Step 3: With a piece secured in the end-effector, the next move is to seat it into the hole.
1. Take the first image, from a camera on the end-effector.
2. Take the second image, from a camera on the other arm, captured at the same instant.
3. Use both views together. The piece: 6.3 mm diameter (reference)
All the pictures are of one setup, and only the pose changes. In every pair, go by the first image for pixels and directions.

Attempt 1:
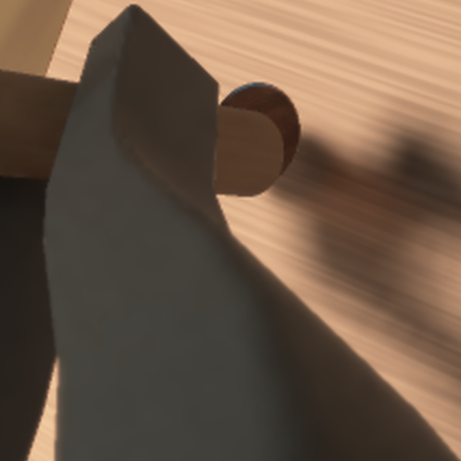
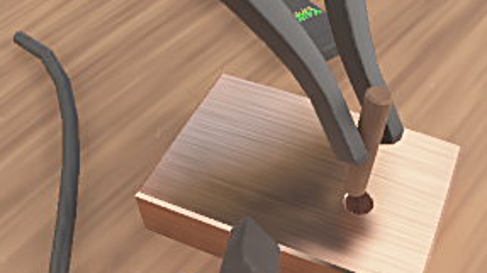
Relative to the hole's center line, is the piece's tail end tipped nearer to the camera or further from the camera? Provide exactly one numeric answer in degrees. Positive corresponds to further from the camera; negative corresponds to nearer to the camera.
4

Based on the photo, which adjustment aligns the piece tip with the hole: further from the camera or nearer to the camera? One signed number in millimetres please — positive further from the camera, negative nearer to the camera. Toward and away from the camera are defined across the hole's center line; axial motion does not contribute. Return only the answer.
2.2

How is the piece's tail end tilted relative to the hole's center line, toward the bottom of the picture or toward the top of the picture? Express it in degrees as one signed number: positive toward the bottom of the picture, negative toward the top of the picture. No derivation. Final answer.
5
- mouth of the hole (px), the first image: [253, 134]
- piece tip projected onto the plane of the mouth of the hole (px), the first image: [273, 160]

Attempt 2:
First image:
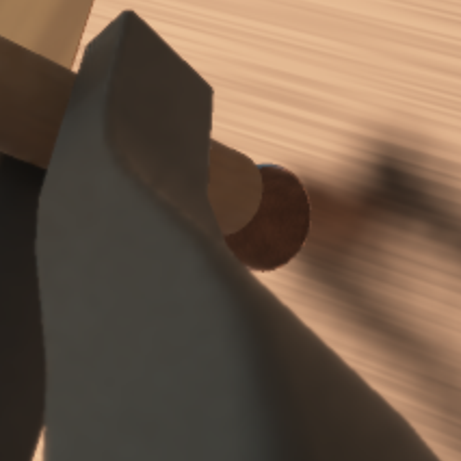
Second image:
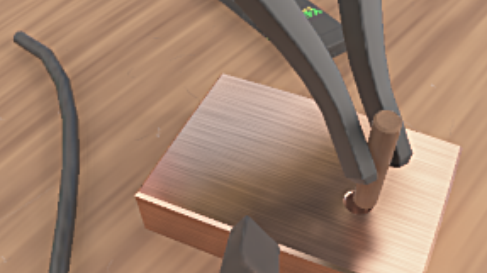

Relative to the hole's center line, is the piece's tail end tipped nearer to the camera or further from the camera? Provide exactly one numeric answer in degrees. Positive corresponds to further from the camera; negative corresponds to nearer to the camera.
3

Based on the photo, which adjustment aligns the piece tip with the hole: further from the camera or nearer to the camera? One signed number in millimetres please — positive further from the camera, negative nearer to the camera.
-1.5

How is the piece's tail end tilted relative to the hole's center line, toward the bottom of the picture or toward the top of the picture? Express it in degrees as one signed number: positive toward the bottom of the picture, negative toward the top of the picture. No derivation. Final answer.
-4
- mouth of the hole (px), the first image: [262, 217]
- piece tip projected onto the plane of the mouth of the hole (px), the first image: [248, 200]

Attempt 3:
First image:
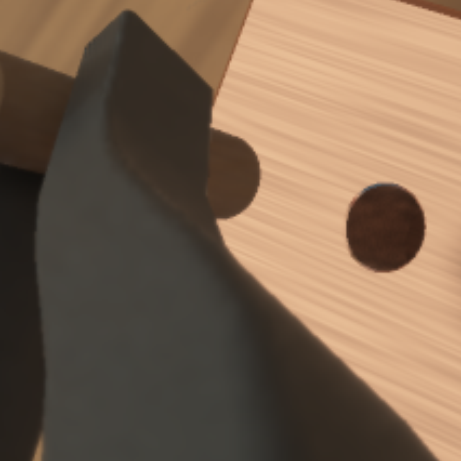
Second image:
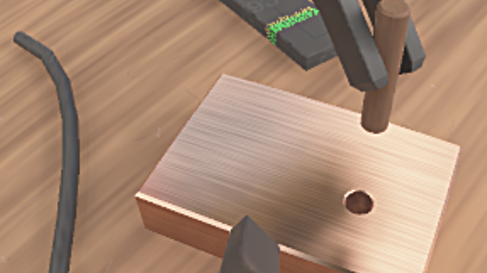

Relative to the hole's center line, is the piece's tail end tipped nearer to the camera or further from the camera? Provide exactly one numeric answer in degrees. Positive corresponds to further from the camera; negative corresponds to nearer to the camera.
0

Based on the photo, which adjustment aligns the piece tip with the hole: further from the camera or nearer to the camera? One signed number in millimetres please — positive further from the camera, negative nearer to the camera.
0.0

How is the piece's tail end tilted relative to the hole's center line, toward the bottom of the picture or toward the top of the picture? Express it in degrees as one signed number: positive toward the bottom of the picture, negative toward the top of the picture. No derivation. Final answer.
0
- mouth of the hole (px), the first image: [383, 227]
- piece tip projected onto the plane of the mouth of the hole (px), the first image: [383, 227]

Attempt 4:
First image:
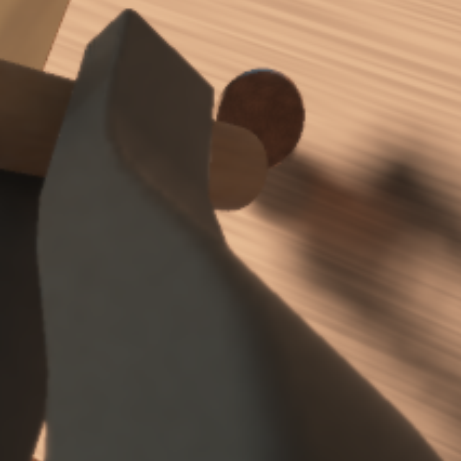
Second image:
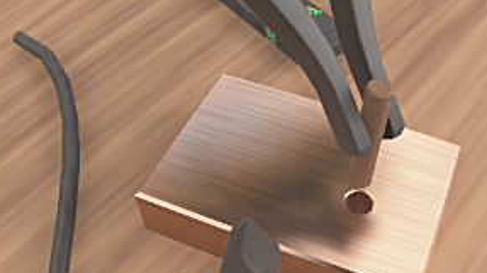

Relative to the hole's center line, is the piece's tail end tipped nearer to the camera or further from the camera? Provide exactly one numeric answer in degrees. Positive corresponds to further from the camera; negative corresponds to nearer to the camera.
1

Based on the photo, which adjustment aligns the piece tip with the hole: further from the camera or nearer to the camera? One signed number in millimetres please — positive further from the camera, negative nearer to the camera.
1.6

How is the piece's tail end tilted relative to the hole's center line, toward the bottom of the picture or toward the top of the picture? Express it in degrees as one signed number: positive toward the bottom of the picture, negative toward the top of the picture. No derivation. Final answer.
3
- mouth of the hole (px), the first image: [257, 119]
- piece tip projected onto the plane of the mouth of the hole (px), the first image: [256, 176]

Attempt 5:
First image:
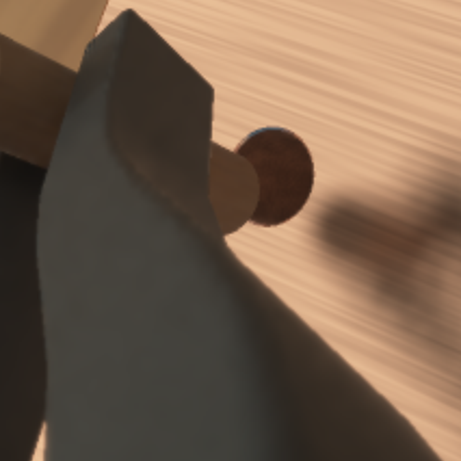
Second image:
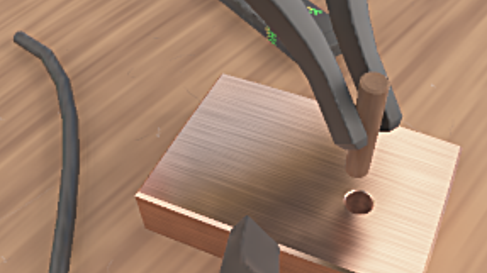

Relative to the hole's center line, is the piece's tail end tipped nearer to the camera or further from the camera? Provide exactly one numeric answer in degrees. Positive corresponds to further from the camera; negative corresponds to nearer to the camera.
2

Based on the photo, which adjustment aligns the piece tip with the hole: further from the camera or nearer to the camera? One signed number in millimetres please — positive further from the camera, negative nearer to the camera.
2.4

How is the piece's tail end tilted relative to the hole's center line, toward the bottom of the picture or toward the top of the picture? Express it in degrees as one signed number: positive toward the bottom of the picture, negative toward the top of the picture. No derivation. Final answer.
-4
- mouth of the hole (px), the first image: [269, 176]
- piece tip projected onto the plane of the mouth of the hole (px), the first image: [286, 213]

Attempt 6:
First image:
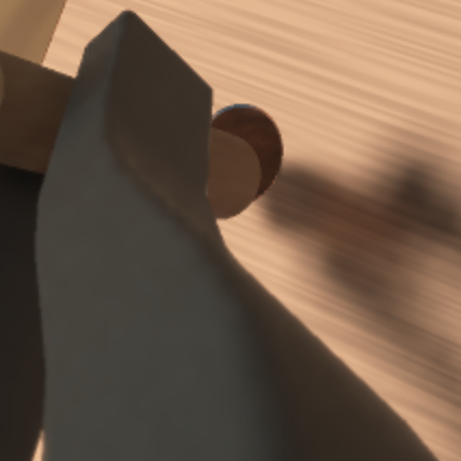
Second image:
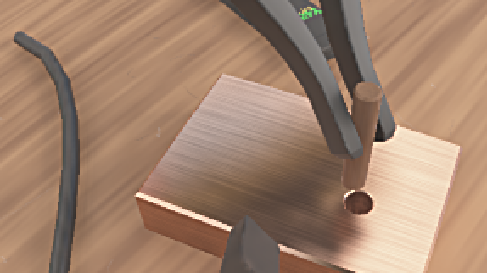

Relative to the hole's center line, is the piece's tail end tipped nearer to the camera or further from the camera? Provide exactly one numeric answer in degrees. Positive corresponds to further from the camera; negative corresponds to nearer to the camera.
0

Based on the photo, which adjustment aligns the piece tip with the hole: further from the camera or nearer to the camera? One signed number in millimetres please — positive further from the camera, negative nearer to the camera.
2.7

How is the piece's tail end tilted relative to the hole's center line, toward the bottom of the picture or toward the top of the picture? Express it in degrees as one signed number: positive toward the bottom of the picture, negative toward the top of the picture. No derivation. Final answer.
0
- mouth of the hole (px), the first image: [237, 154]
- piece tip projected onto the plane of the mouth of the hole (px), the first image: [258, 188]
